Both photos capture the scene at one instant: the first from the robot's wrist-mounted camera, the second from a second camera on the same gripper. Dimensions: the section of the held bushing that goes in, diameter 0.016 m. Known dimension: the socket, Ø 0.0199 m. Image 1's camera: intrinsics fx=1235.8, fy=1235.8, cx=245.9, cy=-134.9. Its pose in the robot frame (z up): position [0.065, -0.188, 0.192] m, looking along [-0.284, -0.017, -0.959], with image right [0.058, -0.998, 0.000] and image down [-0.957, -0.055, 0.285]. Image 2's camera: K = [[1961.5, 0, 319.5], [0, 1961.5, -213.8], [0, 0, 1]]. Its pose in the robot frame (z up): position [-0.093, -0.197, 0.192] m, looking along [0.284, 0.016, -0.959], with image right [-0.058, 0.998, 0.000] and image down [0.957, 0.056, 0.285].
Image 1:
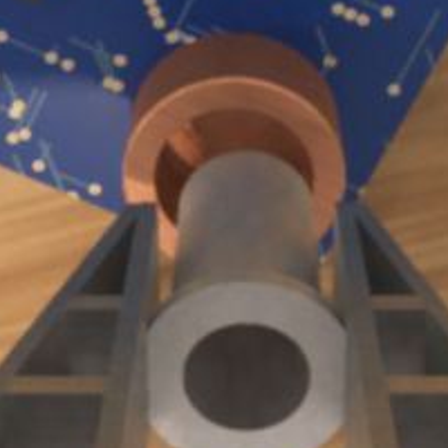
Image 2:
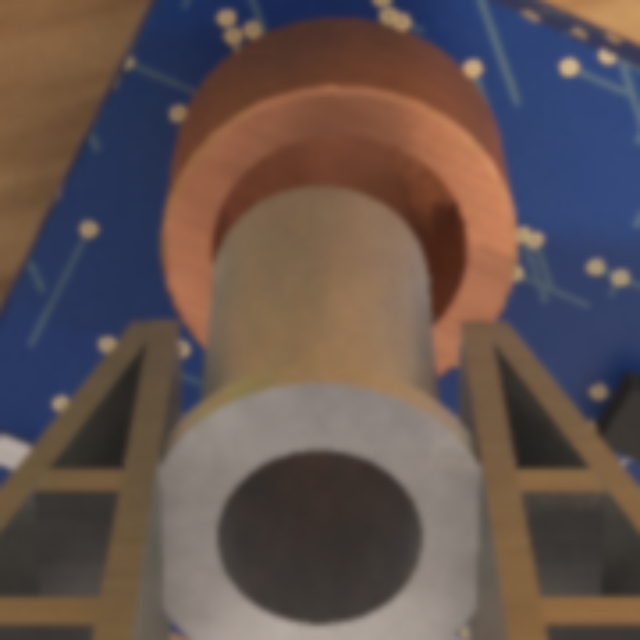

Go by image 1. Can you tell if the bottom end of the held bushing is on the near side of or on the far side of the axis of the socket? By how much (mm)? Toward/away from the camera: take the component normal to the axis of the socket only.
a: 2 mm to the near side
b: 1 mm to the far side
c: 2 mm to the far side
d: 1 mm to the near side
b
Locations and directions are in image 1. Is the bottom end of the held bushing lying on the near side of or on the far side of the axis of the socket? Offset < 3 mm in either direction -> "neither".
neither
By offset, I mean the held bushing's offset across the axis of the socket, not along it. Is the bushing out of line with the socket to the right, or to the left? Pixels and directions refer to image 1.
right
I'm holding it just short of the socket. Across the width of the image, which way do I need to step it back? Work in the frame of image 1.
To the left.
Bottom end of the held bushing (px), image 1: (246, 210)
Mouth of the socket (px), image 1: (233, 180)
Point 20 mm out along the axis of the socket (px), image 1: (232, 278)
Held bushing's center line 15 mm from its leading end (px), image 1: (246, 287)
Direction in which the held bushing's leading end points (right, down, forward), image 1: [0.00, -0.28, 0.96]
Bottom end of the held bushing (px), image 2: (320, 282)
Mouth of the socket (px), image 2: (339, 251)
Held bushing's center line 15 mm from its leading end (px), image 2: (320, 400)
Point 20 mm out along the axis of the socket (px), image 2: (342, 402)
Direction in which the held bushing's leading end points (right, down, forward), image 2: [0.00, -0.28, 0.96]
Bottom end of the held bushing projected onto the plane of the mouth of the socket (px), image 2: (320, 243)
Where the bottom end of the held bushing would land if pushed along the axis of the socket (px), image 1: (246, 185)
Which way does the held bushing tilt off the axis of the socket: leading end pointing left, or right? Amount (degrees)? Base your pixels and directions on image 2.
0°
